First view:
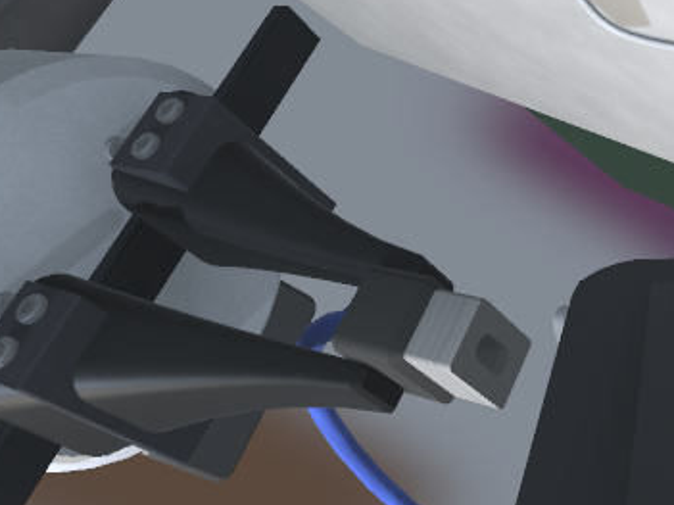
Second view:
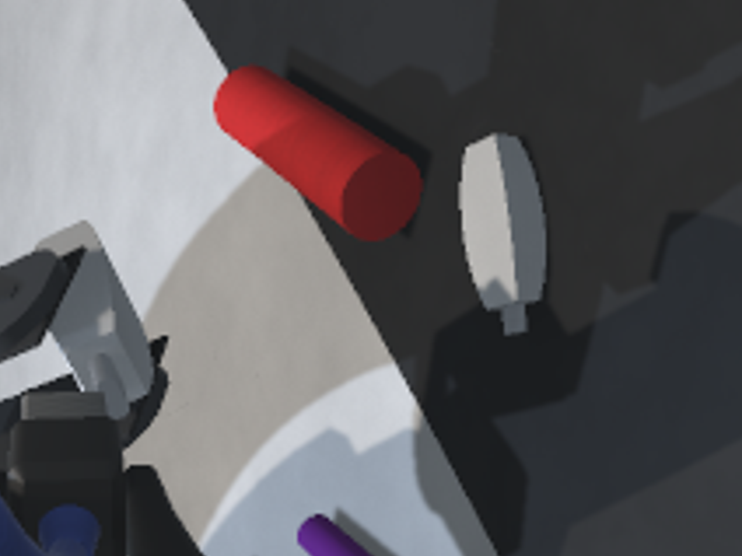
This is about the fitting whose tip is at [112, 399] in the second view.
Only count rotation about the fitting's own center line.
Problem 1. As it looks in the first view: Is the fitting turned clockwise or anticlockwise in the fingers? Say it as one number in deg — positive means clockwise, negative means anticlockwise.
-15.0
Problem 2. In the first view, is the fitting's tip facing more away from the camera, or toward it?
away
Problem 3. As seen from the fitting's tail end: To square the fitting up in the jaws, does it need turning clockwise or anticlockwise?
clockwise
